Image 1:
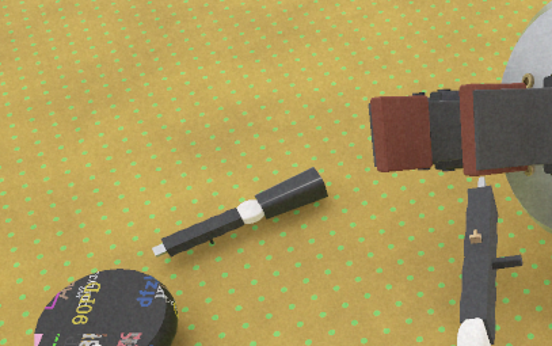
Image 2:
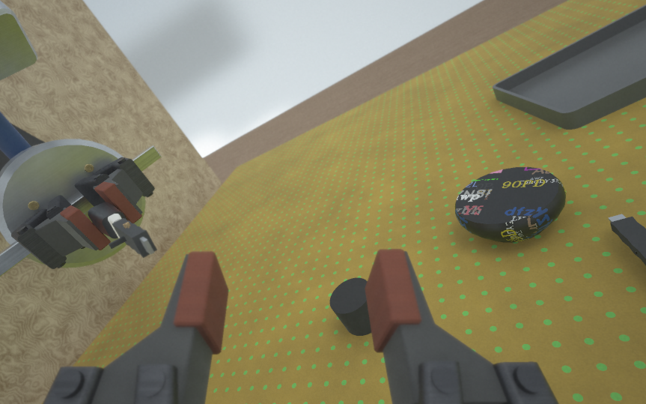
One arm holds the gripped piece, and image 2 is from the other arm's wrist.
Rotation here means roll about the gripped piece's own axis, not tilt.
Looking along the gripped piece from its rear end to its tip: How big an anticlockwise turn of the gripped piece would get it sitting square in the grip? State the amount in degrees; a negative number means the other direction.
-12
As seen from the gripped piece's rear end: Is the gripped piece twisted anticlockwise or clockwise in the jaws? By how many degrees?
anticlockwise, 12 deg
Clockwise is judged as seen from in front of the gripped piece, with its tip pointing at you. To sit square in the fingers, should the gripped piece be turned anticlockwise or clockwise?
anticlockwise
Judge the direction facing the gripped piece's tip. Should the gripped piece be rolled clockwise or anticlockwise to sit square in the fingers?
anticlockwise
